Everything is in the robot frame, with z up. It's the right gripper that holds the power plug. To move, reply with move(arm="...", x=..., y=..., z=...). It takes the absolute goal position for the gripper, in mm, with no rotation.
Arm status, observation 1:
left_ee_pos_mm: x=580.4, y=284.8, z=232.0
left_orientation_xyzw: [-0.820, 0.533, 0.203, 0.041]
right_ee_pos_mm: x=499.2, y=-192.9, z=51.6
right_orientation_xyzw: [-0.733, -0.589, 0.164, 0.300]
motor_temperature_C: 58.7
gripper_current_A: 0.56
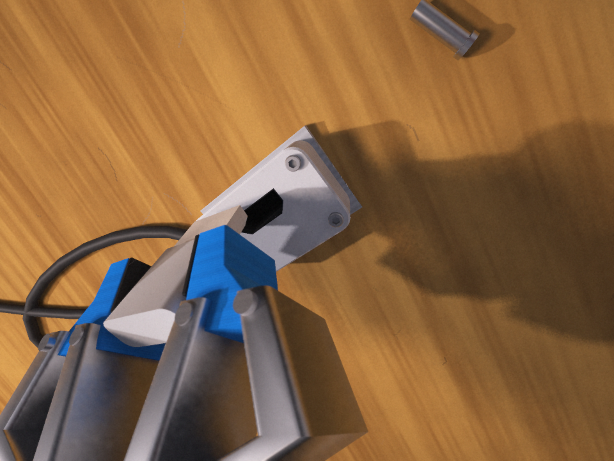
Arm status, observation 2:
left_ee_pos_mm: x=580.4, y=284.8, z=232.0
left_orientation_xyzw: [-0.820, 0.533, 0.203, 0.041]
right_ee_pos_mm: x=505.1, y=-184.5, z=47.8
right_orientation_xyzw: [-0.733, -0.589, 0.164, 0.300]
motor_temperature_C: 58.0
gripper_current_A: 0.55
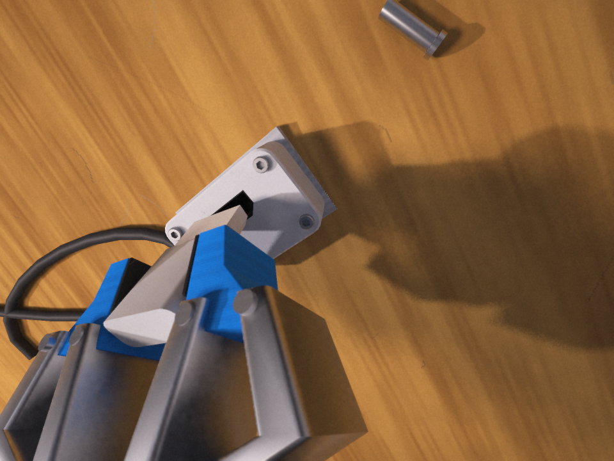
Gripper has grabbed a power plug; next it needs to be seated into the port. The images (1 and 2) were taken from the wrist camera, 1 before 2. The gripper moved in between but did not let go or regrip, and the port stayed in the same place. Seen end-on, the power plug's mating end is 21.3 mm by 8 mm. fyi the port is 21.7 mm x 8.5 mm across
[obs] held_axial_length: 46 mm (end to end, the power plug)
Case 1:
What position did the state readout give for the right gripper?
x=505.1, y=-184.5, z=47.8
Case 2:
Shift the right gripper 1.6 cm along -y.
move(arm="right", x=505.1, y=-200.5, z=47.8)
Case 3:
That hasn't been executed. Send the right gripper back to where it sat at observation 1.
move(arm="right", x=499.2, y=-192.9, z=51.6)
